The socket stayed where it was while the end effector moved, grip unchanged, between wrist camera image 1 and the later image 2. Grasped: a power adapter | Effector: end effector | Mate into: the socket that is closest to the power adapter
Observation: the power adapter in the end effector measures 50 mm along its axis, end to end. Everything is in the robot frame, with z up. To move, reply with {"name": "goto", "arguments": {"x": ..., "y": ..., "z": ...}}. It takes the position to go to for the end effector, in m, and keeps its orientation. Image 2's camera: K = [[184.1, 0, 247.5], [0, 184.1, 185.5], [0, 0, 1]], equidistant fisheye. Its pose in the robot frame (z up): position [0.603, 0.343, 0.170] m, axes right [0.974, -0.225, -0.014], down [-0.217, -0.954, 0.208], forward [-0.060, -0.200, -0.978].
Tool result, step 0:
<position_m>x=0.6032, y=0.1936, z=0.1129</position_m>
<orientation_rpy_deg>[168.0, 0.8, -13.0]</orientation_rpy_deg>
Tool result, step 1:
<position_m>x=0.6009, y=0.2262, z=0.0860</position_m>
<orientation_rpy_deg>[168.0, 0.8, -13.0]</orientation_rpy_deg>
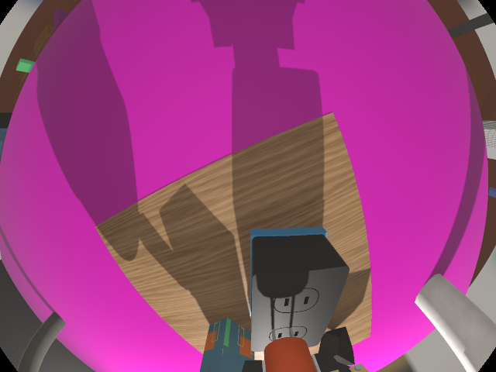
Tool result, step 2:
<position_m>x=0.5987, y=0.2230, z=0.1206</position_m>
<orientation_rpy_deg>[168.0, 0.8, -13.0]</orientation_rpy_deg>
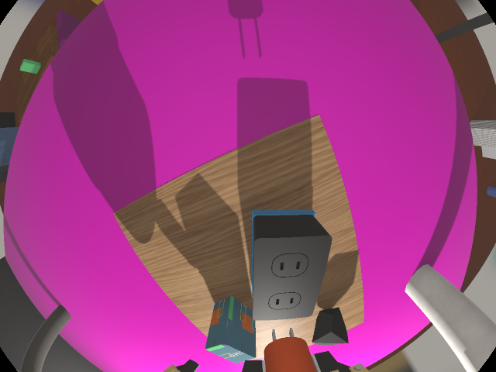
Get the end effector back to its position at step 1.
{"name": "goto", "arguments": {"x": 0.6009, "y": 0.2262, "z": 0.0860}}
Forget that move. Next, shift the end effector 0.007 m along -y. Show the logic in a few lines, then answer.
Now at x=0.5987, y=0.2230, z=0.1206
Move by x=0.0000, y=-0.0070, z=0.0000
x: 0.5987 + 0.0000 = 0.5987
y: 0.2230 - 0.0070 = 0.2160
z: 0.1206 + 0.0000 = 0.1206
Final answer: {"name": "goto", "arguments": {"x": 0.5987, "y": 0.2160, "z": 0.1206}}
